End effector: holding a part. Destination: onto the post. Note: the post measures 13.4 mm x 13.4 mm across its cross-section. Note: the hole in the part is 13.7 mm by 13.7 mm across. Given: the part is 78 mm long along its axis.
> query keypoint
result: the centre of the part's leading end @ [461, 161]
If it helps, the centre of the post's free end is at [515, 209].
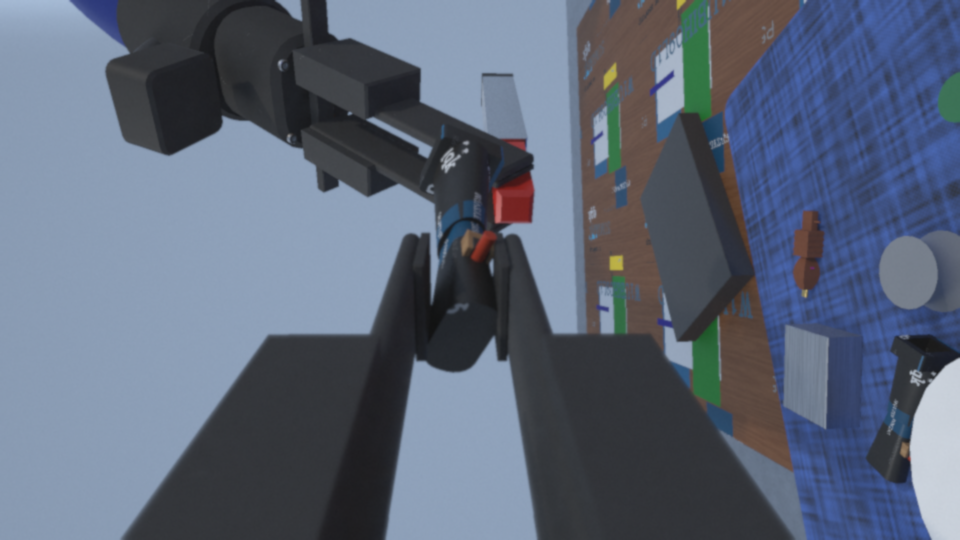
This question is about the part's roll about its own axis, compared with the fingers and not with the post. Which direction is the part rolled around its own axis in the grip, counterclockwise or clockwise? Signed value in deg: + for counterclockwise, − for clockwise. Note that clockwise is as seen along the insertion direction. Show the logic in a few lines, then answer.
Across its leading end, its midline runs from [431, 149] to [490, 172]
Square in the fingers, that would run from [429, 161] to [493, 161]
So it's rolled about 23° clockwise
=> -23
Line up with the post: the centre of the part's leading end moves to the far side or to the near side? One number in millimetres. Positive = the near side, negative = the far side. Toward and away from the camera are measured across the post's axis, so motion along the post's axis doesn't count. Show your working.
Leading end at [461, 161], post at [515, 209]
Gap along the axis ≈ 9.8 mm
Pushed straight on, it lands at [461, 149]
Its miss has a component of 64.5 px to the near side
Scale that way ≈ 2.64 px/mm
Offset = 64.5 / 2.64 = 24.4 mm
=> -24.4
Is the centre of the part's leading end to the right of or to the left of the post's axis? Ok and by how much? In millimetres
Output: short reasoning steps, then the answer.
Leading end at [461, 161], post at [515, 209]
Gap along the axis ≈ 9.8 mm
Pushed straight on, it lands at [461, 149]
Its miss has a component of 48.5 px left
Scale that way ≈ 2.9 px/mm
Offset = 48.5 / 2.9 = 16.7 mm
=> left, 16.7 mm
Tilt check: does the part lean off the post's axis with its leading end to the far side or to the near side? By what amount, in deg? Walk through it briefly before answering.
If it were straight, the part would be seen about 24° from end-on
It's seen about 29° from end-on
Its back end leans 29 - 24 = 5° to the far side, so its leading end points to the near side
=> near side, 5 degrees
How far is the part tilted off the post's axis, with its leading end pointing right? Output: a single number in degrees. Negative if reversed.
0
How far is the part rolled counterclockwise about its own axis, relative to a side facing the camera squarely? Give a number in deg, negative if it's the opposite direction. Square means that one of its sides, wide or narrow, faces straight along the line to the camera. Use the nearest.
-24
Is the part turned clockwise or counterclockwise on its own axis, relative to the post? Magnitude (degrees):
clockwise, 23 degrees
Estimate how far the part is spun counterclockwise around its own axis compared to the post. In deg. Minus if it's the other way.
-23
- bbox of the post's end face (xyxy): [500, 196, 530, 221]
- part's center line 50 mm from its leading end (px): [461, 260]
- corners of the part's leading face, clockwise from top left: [443, 121], [504, 146], [477, 197], [419, 175]
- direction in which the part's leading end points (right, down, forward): [-0.03, -0.65, 0.76]
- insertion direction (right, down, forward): [-0.03, -0.57, 0.82]
